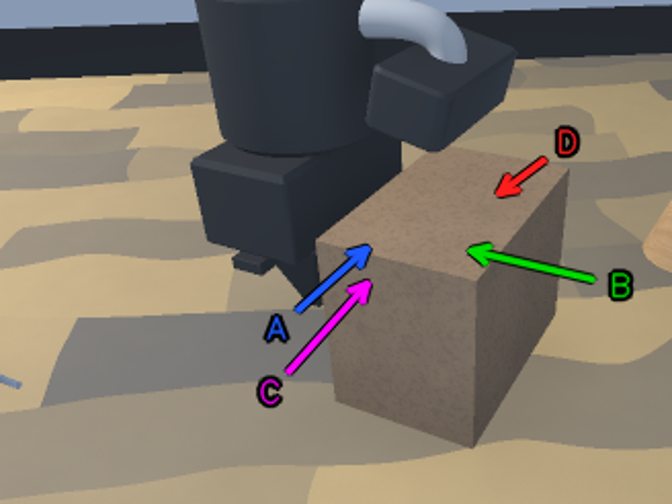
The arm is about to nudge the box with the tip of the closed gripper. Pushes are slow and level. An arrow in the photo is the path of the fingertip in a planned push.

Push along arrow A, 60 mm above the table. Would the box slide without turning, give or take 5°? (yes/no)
no
